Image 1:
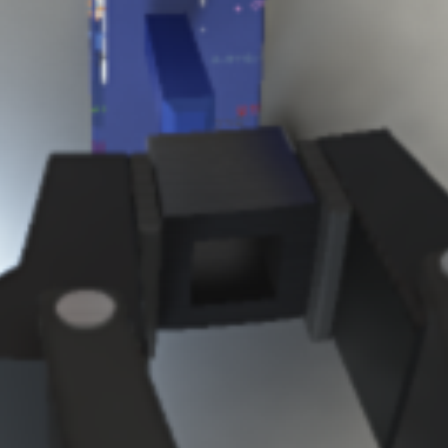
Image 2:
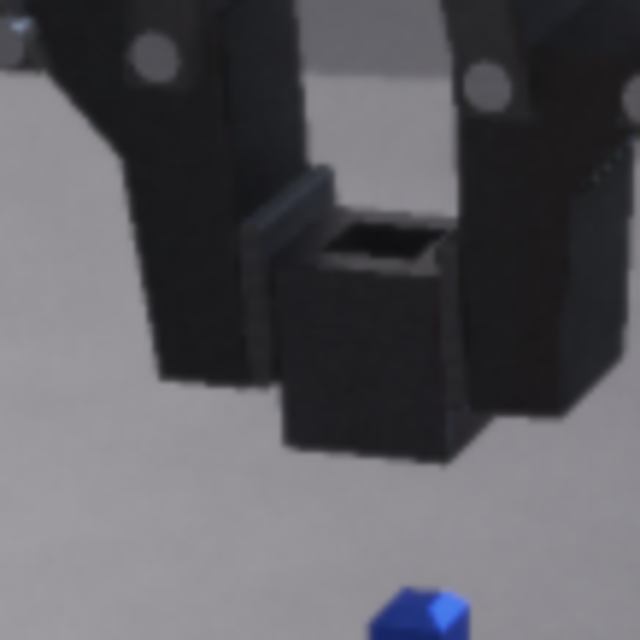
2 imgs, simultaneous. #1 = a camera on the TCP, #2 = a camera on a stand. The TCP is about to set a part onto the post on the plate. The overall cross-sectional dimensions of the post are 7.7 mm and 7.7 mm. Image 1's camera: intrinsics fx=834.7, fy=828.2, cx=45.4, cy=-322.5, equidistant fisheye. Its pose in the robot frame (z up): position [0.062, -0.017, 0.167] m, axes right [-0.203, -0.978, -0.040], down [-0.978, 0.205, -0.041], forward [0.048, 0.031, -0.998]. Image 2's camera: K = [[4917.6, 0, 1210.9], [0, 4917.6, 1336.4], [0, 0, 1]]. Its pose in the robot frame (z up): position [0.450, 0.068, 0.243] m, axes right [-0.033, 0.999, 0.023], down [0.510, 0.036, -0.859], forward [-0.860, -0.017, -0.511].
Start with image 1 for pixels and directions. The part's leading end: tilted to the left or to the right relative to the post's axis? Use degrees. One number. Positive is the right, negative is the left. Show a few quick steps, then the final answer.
Leading end at (213,185)
10 mm back along its center line: (224,228)
If it were straight, that would be at (224,228)
The difference has a component of 0.0 px to the right
At about 8.78 px/mm, that's 0.0 / 8.78 = 0.0 mm
Its back end leans asin(0.0 / 10) = 0° that way
Final answer: 0
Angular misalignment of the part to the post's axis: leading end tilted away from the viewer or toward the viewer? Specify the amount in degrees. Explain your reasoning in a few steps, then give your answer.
If it were straight, the part would be seen about 34° from end-on
It's seen about 34° from end-on
Its back end leans 34 - 34 = 0°
Final answer: 0°
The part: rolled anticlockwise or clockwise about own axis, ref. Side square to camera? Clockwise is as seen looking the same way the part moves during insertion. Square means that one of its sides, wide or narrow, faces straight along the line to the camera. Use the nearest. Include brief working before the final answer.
Across its leading end, its midline runs from (144,189) to (279,179)
Square to the camera, that would run from (146,202) to (278,165)
So it's rolled about 15° clockwise
Final answer: Clockwise
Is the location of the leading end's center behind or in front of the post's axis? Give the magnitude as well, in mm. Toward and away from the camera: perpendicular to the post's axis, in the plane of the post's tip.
In front, 0.1 mm
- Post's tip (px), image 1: (190,125)
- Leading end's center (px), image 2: (396,428)
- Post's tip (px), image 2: (416,598)
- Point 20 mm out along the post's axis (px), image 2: (404,403)
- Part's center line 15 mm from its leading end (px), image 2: (387,277)
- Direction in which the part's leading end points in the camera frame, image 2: [-0.02, 0.86, 0.51]
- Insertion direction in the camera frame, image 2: [-0.02, 0.86, 0.51]
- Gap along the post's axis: 17.5 mm
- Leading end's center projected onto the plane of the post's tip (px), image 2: (407,598)
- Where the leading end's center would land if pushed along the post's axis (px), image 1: (195,123)
